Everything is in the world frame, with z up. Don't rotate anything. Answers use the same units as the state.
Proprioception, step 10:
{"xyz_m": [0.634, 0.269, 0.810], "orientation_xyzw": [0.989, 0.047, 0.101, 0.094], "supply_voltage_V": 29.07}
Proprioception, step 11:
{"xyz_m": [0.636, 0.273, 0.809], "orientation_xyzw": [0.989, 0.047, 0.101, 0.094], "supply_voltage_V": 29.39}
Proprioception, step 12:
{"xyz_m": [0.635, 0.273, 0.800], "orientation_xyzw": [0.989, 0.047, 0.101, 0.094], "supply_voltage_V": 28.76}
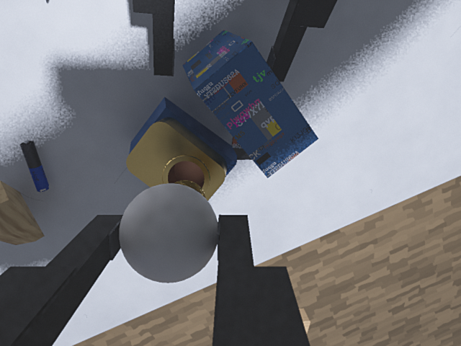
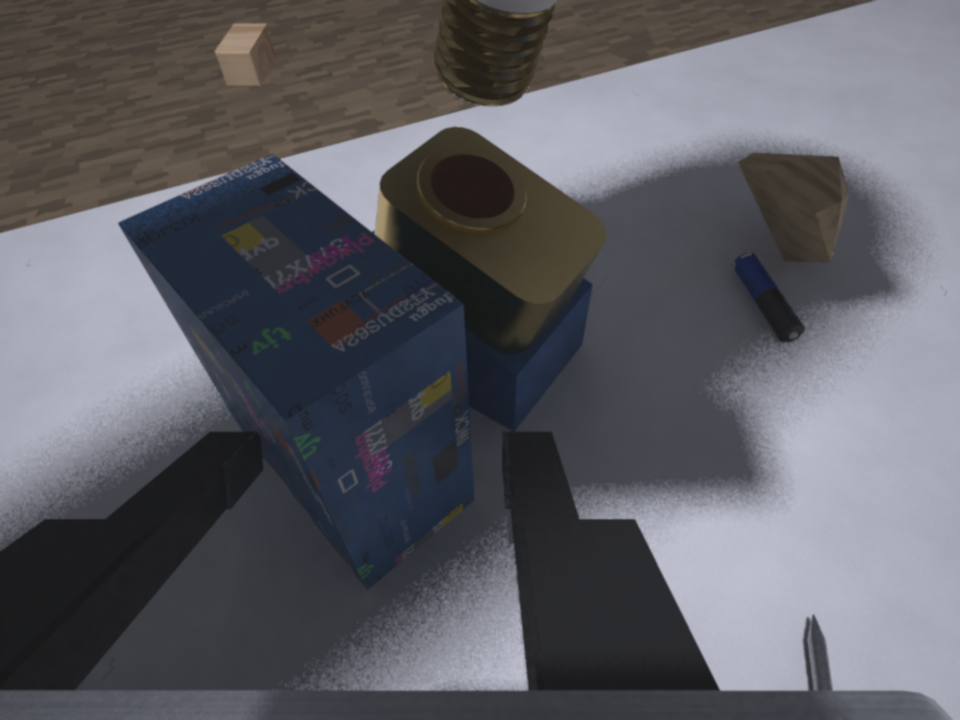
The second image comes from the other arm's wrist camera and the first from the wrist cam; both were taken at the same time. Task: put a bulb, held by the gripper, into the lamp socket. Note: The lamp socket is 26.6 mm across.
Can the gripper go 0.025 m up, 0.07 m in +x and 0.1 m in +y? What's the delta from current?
[0.070, 0.100, 0.025]

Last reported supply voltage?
28.76 V
